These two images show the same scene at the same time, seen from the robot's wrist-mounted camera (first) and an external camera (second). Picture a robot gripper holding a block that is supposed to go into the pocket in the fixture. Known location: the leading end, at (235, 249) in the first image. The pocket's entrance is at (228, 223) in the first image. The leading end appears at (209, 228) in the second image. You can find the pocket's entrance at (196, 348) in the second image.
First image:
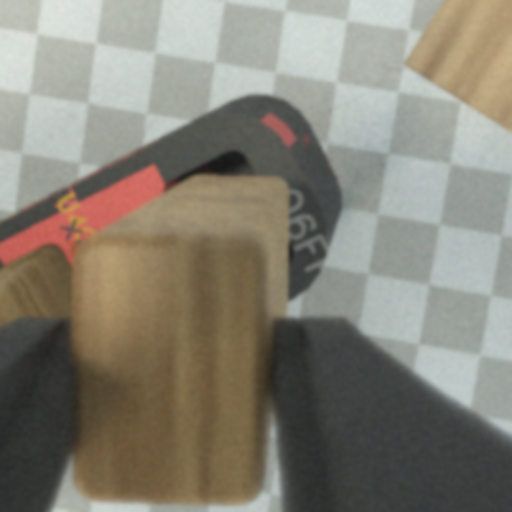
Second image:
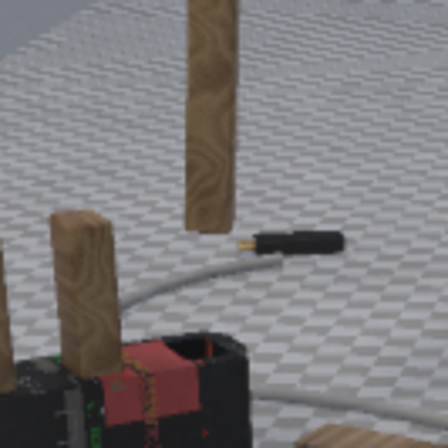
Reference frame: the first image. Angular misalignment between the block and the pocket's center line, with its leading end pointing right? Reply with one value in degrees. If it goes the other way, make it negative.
-4.2

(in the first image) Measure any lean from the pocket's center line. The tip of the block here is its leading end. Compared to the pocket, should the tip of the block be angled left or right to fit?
Right.

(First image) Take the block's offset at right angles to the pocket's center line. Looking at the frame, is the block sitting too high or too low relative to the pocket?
Too high

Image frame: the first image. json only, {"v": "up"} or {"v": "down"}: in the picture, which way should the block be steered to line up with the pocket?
{"v": "down"}

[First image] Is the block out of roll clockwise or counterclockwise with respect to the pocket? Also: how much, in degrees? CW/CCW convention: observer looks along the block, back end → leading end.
clockwise, 27.6 degrees

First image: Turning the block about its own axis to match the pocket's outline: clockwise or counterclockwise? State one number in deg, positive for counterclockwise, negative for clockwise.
27.6

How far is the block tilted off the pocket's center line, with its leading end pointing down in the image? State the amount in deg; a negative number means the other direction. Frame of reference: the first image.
4.9

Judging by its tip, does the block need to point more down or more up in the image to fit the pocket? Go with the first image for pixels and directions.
up

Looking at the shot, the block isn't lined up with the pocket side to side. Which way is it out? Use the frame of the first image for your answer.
Right

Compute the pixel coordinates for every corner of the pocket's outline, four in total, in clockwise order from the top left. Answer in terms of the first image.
(157, 186), (240, 144), (299, 259), (216, 300)

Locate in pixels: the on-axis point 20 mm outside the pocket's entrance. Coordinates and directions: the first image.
(208, 246)

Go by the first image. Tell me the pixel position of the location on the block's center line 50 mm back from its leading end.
(204, 305)

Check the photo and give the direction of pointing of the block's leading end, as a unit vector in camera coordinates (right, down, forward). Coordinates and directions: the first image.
[0.06, -0.04, 1.00]

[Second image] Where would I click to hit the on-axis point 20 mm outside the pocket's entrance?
(192, 282)

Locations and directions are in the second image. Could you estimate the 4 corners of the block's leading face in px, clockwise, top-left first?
(191, 222), (232, 224), (228, 234), (186, 232)

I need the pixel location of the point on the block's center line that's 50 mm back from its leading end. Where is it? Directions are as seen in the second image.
(213, 49)

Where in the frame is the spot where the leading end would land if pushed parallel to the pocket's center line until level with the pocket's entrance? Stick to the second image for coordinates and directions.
(216, 345)

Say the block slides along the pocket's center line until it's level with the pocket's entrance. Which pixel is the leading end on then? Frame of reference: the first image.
(265, 206)

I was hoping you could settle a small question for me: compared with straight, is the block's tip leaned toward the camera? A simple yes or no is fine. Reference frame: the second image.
Yes
